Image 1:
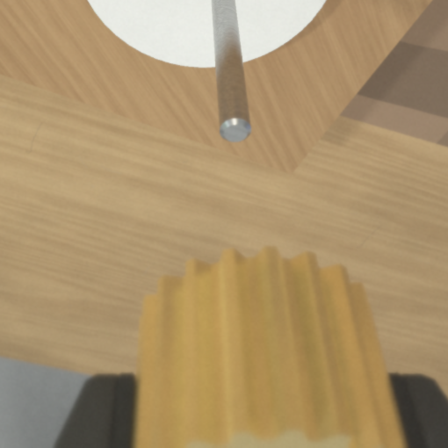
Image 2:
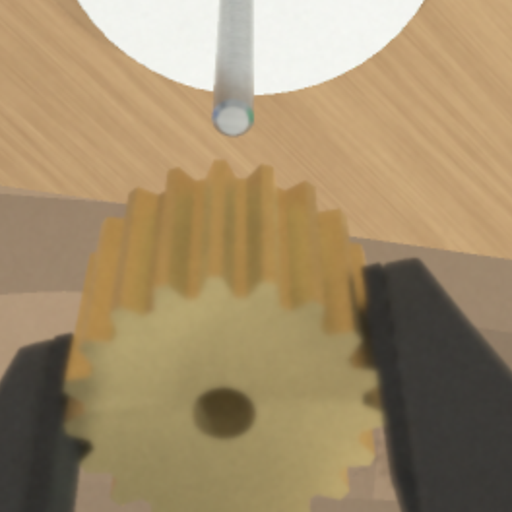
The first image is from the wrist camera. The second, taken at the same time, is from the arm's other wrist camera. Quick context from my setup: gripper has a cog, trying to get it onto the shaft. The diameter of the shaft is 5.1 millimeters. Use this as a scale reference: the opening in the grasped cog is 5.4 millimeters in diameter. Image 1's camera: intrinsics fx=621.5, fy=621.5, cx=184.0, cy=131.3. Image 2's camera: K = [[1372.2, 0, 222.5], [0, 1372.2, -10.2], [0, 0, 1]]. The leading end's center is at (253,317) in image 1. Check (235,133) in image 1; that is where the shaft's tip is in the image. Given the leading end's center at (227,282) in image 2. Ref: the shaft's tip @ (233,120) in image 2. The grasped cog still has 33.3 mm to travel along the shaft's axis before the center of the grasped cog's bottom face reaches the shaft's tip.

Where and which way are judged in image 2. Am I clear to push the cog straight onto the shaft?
Yes. It's lined up and straight, so guide it straight on.
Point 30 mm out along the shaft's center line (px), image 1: (250,294)
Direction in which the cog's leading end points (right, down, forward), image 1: [0.00, -0.66, 0.75]
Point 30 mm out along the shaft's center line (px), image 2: (228,263)
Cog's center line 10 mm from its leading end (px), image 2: (225,347)
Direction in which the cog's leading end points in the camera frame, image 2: [0.02, -0.38, 0.92]
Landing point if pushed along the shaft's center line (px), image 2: (232,120)
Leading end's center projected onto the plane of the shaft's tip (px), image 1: (236,133)
